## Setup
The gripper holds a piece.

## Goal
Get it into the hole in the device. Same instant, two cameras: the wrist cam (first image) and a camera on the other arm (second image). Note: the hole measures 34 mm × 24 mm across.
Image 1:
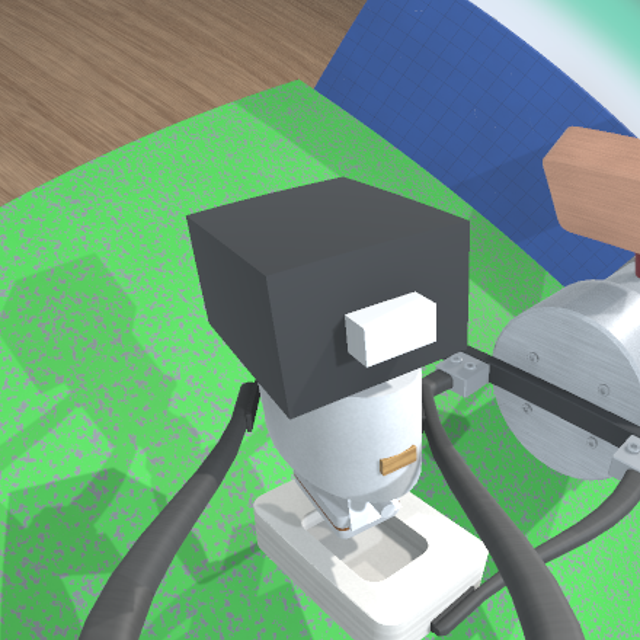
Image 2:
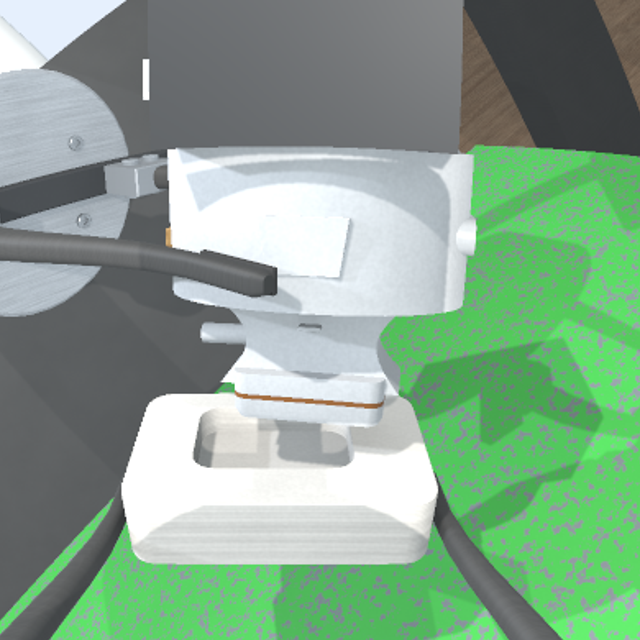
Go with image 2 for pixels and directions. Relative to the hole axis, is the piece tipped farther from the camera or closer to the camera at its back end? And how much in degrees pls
farther, 7 deg
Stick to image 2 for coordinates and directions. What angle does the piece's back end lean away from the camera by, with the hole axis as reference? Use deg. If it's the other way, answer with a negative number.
7
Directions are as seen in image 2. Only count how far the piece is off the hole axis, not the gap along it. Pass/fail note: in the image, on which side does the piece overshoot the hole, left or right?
Right
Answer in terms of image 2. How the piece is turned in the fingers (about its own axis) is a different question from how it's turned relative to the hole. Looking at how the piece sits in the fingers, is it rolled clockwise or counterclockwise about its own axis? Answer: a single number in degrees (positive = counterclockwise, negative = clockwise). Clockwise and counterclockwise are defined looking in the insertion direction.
29
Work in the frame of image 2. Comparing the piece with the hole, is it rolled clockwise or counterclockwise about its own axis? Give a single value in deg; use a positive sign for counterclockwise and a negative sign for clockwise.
-11
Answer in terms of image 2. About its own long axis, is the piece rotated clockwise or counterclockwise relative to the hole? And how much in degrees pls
clockwise, 11 deg
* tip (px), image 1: (345, 496)
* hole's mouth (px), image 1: (363, 533)
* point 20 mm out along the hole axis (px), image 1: (366, 479)
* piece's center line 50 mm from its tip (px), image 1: (328, 345)
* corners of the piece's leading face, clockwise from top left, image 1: (294, 481), (349, 457), (400, 512), (341, 542)
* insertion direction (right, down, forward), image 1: [-0.01, 0.85, 0.52]
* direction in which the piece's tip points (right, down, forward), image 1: [0.09, 0.81, 0.59]
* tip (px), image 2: (313, 403)
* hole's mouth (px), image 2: (273, 435)
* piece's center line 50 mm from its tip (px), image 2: (317, 161)
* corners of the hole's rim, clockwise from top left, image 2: (201, 407), (347, 407), (356, 468), (190, 468)
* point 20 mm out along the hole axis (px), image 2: (273, 353)
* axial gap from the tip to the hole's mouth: 8.2 mm
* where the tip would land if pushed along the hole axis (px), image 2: (312, 436)
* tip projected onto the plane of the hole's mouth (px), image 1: (345, 517)
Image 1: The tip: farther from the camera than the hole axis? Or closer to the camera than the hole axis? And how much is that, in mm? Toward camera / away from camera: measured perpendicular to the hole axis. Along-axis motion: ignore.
farther, 6.3 mm
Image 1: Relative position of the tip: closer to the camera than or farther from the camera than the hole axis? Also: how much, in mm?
farther, 6.3 mm
